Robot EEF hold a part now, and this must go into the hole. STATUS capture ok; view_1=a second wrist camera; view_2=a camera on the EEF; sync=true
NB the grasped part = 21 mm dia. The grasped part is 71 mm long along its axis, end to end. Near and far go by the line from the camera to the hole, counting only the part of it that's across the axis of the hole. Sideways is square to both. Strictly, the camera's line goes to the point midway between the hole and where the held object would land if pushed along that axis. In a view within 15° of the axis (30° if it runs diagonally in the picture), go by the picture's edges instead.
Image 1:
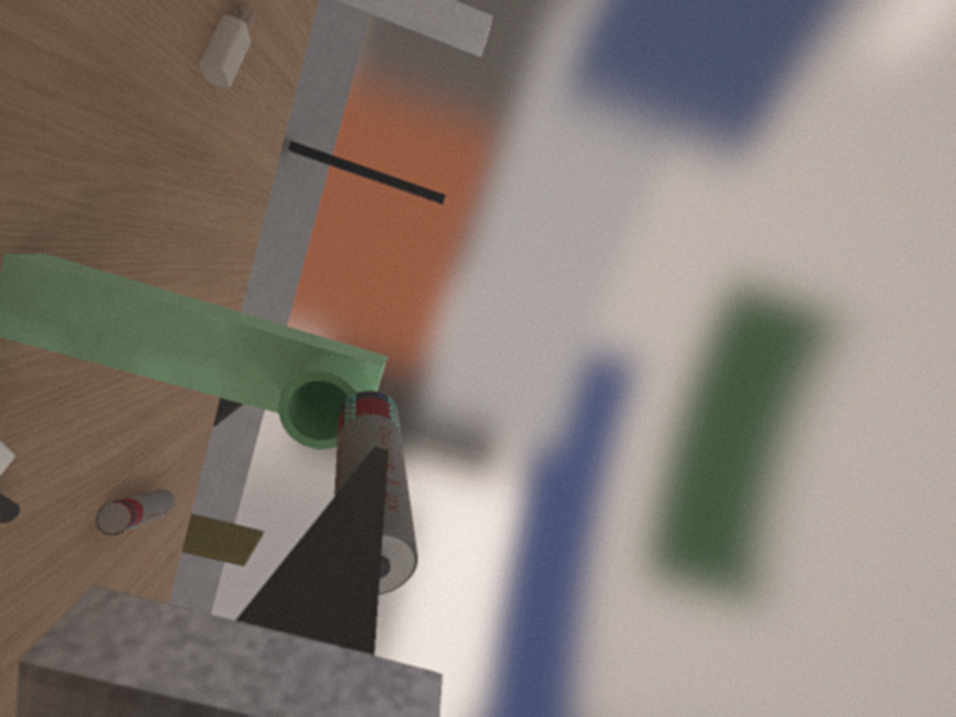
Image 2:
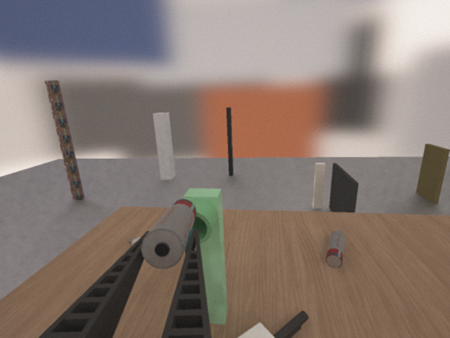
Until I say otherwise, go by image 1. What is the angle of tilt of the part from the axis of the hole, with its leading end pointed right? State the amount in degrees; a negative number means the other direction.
-13
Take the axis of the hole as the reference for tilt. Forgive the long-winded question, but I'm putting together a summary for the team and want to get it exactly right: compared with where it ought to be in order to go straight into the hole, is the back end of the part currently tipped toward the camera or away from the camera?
Away
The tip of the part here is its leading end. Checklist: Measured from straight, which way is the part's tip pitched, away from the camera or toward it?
The tip is pitched 8° toward the camera.
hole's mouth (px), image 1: (320, 411)
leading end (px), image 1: (368, 415)
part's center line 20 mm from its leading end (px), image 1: (369, 447)
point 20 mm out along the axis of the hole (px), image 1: (307, 429)
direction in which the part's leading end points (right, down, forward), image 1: [-0.21, -0.42, 0.88]
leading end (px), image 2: (183, 212)
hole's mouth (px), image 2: (193, 228)
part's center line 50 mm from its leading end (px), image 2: (170, 234)
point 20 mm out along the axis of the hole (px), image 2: (186, 242)
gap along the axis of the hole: 0.6 cm
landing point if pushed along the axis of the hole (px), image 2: (185, 208)
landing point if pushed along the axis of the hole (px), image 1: (370, 410)
